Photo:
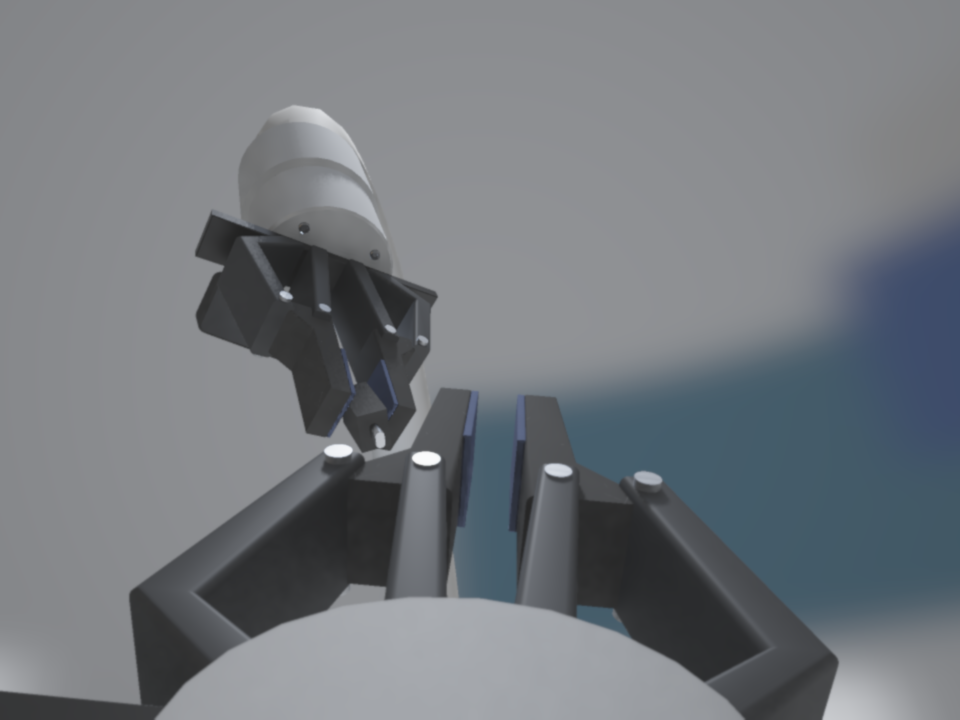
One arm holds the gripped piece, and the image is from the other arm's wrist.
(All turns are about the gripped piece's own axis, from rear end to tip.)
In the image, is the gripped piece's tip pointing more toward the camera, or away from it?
toward

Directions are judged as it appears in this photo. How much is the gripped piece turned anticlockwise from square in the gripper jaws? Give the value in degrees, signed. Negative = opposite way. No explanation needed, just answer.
30
